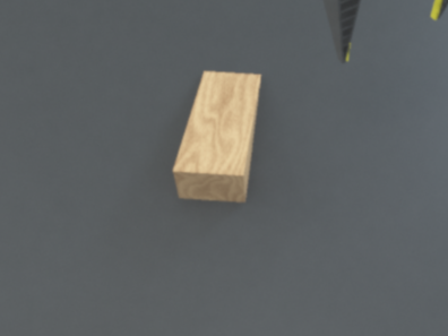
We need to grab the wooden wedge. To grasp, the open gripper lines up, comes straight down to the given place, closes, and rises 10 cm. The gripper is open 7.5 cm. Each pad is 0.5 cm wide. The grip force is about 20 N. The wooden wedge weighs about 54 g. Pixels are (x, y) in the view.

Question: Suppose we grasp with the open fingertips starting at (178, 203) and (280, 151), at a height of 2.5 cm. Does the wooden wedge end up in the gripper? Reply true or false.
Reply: false
